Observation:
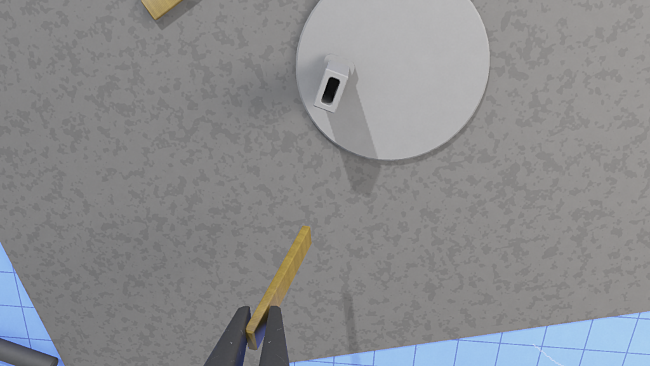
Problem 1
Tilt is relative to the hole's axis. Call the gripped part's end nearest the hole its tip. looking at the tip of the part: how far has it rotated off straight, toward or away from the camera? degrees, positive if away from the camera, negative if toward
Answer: -15.4°
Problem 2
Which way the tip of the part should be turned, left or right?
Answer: It should be turned to the left.
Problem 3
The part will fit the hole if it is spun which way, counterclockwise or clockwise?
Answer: clockwise
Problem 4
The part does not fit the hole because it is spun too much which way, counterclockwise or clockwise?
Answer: counterclockwise
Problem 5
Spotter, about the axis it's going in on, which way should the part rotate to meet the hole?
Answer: Clockwise
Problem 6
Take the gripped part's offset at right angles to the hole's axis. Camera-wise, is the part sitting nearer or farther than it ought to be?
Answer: farther
